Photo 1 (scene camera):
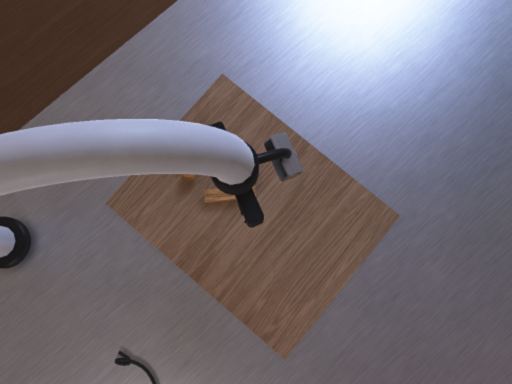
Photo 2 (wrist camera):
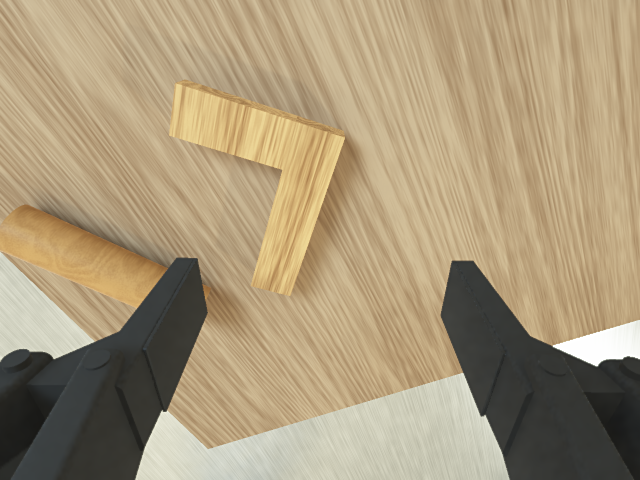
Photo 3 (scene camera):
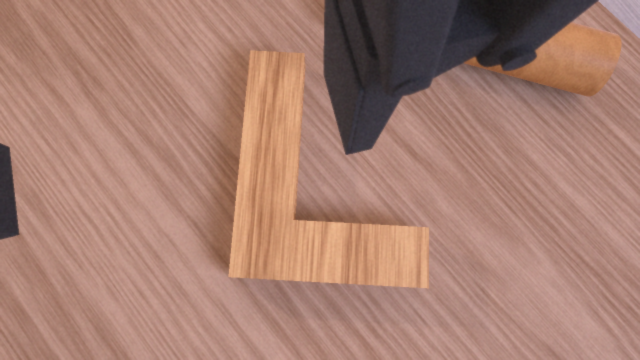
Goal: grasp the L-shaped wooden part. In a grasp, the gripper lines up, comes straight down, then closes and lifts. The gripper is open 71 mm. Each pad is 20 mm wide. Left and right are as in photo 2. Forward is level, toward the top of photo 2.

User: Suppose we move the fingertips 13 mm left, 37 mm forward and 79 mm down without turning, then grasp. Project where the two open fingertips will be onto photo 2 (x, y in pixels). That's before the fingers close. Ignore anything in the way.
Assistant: (211, 105) and (377, 105)

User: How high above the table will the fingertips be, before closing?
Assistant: 7 mm

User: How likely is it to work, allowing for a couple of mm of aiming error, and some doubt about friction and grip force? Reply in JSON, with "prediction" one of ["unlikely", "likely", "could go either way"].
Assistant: {"prediction": "unlikely"}
